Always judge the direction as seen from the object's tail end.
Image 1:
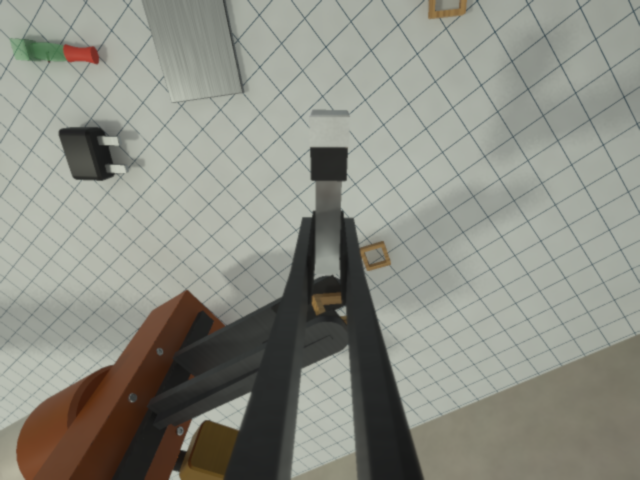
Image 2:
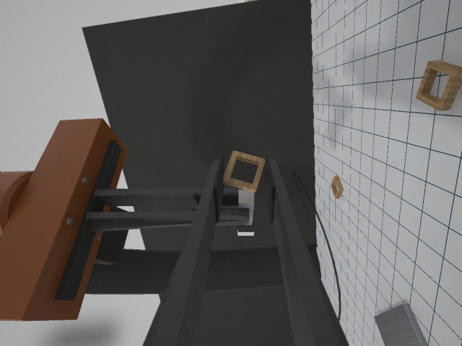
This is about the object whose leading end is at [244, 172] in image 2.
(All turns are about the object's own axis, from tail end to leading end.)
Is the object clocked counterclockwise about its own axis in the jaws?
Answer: no
